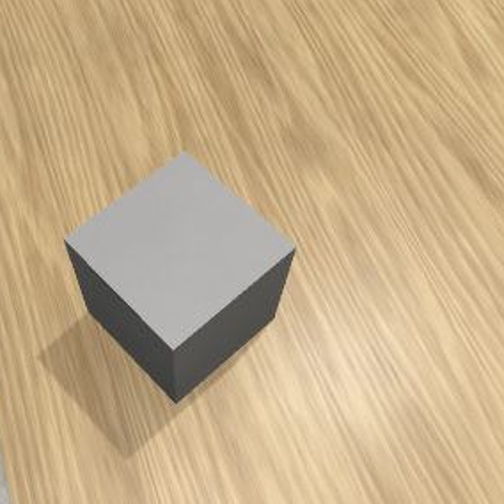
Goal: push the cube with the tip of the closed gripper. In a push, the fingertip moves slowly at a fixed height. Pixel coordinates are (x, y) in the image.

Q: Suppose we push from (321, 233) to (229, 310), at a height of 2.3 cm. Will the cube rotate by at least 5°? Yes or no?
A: Yes
